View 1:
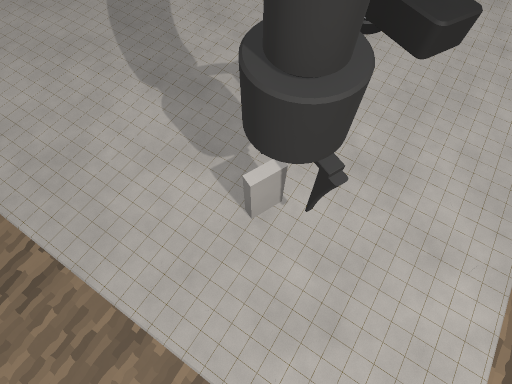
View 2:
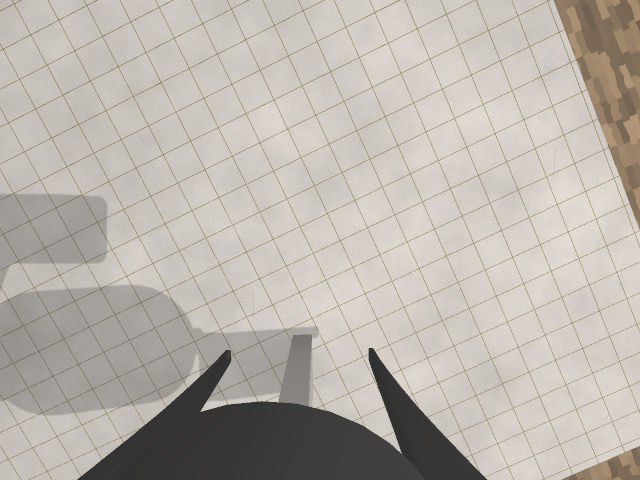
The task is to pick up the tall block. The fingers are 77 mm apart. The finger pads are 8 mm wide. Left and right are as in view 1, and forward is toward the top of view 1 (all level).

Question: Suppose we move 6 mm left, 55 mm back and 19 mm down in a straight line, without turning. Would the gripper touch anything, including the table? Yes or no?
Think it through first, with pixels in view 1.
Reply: Path of the gripper's tip: (285, 179) to (279, 237)
Height above the table: 35 mm to 16 mm
After 44 mm, a finger hits the tall block at (262, 186).
Answer: Yes
